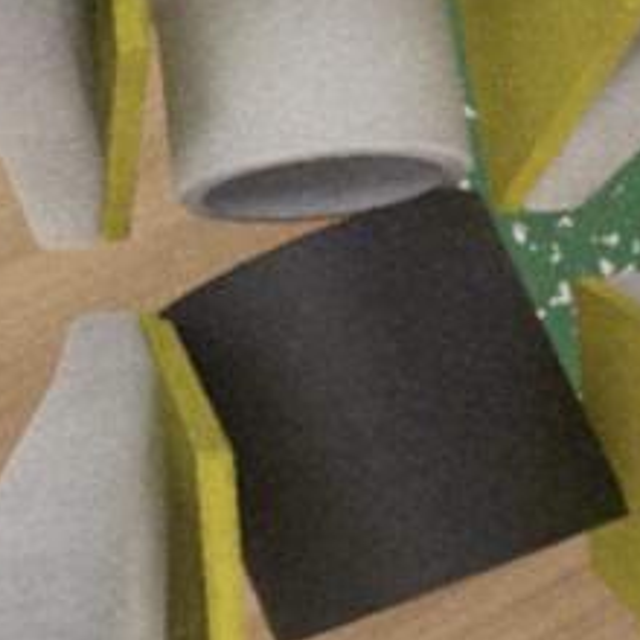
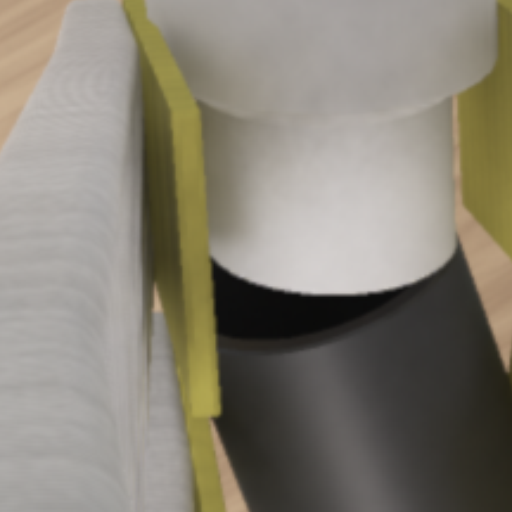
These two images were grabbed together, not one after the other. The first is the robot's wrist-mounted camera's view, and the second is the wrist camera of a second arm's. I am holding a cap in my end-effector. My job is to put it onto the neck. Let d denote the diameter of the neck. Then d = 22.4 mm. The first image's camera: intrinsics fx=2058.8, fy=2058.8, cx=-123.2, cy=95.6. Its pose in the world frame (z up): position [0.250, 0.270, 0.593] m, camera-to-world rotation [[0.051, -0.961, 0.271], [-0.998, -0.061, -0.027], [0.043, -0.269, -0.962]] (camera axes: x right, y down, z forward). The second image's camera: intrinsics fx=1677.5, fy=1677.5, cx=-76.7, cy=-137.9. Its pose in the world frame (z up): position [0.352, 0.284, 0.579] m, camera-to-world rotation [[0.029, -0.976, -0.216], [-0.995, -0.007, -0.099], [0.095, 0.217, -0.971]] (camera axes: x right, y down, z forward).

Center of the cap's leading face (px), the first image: (310, 262)
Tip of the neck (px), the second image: (327, 240)
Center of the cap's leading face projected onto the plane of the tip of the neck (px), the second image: (307, 220)
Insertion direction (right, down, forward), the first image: [-0.06, -0.95, 0.30]
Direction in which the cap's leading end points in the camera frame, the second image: [-0.37, -0.91, -0.18]
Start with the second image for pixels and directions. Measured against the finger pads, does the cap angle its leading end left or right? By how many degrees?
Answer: 17 degrees left
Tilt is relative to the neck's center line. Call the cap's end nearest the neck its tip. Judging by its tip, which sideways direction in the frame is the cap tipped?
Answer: Left
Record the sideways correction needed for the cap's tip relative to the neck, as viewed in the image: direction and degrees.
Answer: Right, 16°
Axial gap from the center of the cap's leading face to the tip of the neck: 0.47 cm
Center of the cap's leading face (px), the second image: (309, 266)
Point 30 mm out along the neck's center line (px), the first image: (376, 592)
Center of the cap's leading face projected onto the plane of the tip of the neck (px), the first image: (303, 204)
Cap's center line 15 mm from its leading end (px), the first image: (391, 445)
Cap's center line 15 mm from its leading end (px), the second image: (360, 402)
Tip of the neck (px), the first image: (322, 187)
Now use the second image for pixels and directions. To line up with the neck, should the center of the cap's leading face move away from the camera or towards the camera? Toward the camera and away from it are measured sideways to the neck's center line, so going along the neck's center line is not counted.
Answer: Towards
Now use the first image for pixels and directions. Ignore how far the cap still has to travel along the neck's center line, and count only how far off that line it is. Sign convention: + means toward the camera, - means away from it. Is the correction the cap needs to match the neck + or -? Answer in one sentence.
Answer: The correction is +.
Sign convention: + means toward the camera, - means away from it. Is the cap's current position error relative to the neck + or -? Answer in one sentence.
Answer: The error is -.
